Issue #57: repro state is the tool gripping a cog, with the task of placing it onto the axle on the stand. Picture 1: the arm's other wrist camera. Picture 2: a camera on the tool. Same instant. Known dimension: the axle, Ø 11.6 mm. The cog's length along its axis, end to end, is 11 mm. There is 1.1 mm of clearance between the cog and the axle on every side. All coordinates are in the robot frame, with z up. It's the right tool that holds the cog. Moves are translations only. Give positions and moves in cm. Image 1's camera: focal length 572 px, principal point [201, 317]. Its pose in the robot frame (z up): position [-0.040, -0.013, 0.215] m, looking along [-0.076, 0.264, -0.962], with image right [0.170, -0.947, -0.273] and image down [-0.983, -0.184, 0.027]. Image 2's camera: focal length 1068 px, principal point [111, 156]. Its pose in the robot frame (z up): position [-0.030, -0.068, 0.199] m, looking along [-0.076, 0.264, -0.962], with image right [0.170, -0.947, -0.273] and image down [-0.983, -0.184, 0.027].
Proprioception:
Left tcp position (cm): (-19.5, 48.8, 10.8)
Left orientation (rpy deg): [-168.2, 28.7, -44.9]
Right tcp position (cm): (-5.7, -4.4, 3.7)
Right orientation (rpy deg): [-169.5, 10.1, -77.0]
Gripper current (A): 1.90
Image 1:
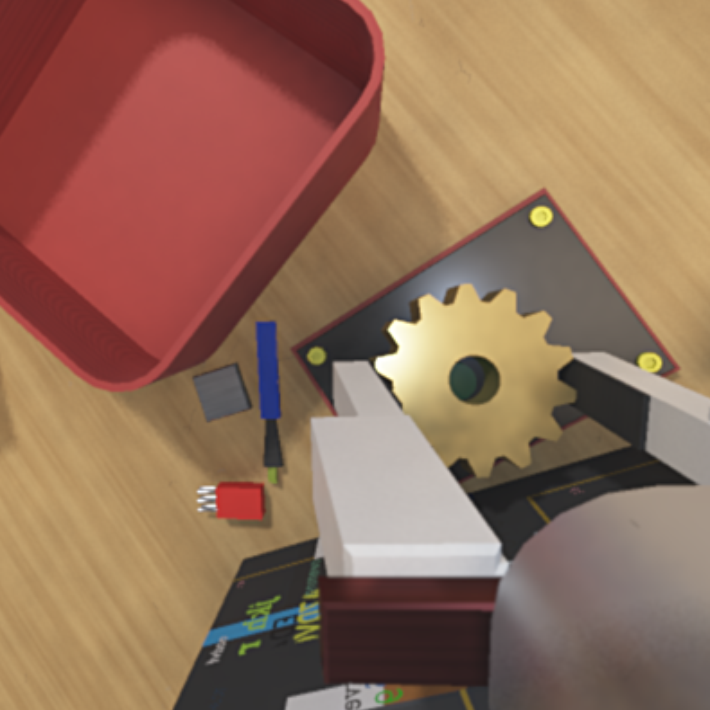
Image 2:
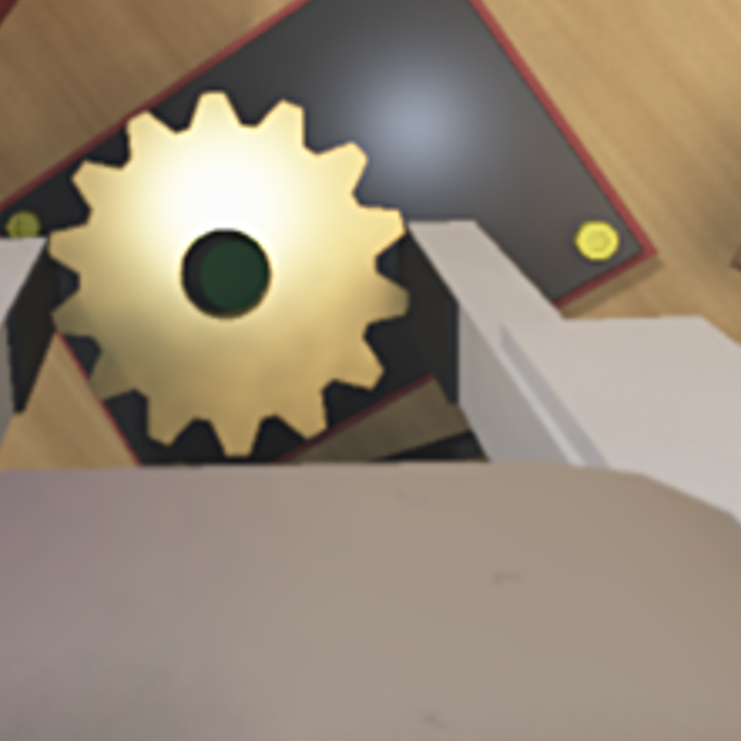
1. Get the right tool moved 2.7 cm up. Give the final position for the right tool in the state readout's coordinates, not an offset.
(-5.7, -4.4, 6.4)
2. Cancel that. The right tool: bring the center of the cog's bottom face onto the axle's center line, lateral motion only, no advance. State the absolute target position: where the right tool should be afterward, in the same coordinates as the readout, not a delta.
(-5.9, -4.5, 3.7)
